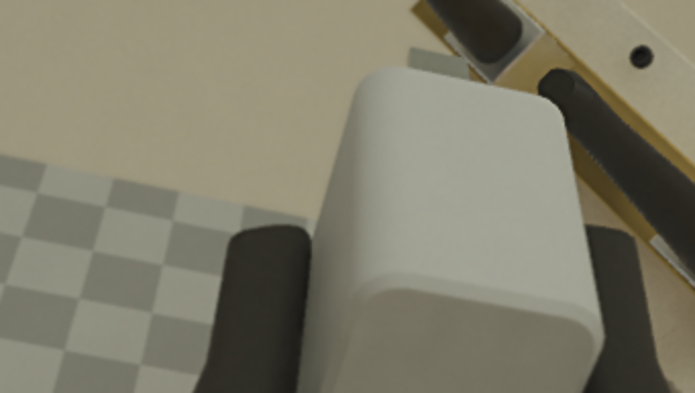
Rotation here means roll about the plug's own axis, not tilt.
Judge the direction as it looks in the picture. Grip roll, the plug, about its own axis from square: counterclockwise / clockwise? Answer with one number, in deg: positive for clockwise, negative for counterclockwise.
15.2
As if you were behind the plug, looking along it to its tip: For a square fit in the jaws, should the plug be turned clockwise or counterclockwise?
Counterclockwise
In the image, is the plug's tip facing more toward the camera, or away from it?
Away
